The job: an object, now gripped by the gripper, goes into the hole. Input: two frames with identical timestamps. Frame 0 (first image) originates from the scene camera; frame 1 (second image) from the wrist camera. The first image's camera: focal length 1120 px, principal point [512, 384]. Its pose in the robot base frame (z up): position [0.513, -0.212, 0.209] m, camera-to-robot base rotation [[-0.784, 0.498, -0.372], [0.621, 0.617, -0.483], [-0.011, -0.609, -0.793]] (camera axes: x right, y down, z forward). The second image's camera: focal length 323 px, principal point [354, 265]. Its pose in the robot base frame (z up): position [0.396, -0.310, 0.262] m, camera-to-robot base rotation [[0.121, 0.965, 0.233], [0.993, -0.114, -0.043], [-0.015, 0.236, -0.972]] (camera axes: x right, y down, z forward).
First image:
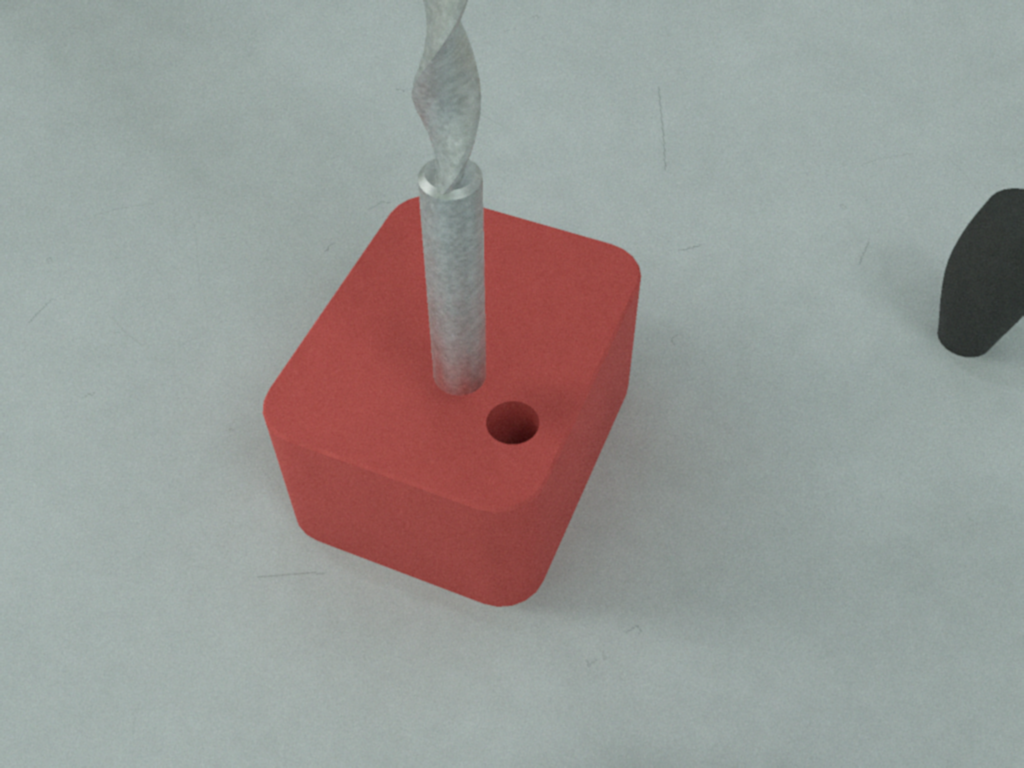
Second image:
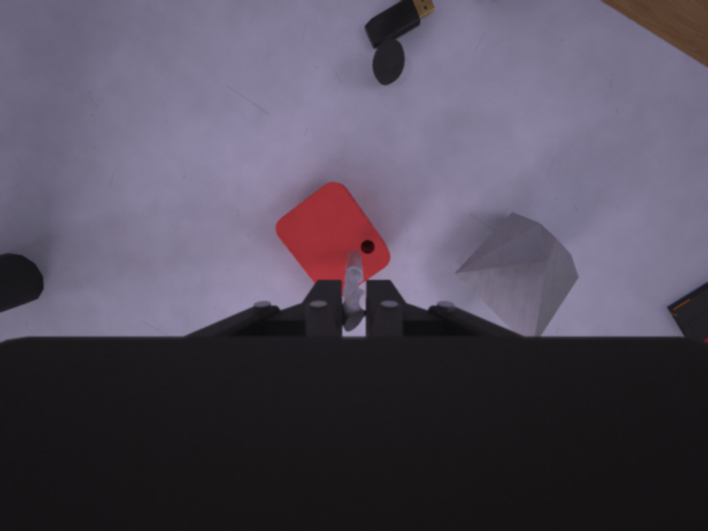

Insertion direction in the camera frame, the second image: [0.02, -0.24, 0.97]
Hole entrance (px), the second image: [367, 247]

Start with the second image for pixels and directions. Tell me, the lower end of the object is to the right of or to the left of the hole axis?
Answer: Left
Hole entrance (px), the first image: [512, 422]

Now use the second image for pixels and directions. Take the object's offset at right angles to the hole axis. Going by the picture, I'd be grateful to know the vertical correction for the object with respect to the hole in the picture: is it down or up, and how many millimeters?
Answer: Up, 6 mm

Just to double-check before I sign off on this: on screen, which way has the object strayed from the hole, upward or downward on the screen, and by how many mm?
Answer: Downward, 6 mm
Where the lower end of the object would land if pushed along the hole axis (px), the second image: [354, 254]
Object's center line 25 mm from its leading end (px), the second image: [354, 265]
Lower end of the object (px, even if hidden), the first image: [460, 377]
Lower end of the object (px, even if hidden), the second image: [354, 256]

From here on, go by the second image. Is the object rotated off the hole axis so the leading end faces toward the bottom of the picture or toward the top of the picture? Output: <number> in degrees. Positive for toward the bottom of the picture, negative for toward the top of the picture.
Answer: 1
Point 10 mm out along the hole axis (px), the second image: [368, 249]
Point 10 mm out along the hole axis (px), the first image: [512, 390]

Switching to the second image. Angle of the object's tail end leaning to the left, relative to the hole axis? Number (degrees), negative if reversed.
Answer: -1
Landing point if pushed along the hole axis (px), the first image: [461, 400]
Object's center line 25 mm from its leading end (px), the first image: [455, 286]

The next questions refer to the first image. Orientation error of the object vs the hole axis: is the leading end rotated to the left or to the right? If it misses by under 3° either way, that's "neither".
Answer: neither

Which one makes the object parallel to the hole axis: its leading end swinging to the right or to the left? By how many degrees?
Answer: 1° right

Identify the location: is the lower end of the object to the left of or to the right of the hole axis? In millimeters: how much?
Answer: 9 mm left

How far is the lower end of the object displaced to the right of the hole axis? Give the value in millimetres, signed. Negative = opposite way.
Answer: -9
